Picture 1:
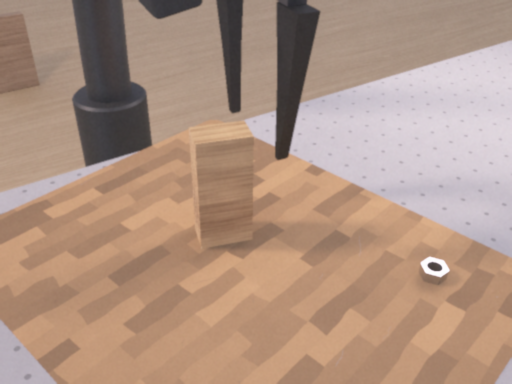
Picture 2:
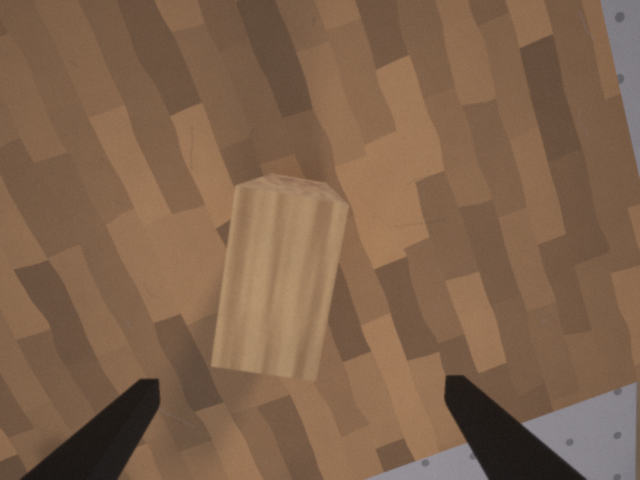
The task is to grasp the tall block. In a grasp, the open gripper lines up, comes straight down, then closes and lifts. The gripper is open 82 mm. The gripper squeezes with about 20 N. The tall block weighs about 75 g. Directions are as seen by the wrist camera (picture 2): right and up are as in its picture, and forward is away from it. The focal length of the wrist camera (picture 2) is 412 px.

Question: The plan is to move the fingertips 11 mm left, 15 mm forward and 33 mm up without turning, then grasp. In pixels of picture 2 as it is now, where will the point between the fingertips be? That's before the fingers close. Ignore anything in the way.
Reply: (272, 271)

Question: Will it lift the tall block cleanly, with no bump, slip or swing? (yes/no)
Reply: yes
